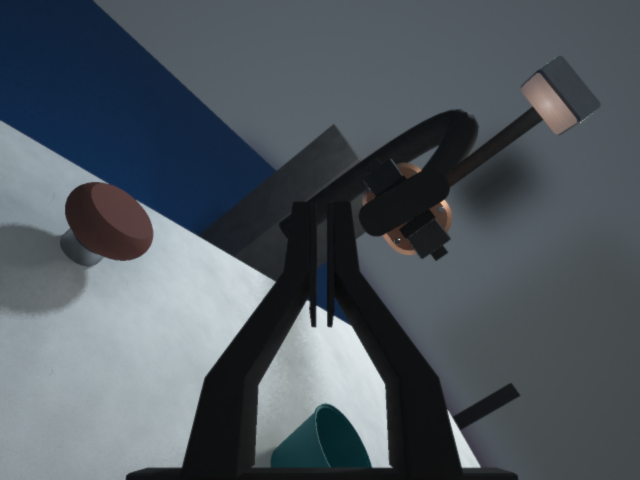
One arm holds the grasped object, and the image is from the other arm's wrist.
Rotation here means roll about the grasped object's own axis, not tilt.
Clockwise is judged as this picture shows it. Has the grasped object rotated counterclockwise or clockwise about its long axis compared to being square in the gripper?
Clockwise
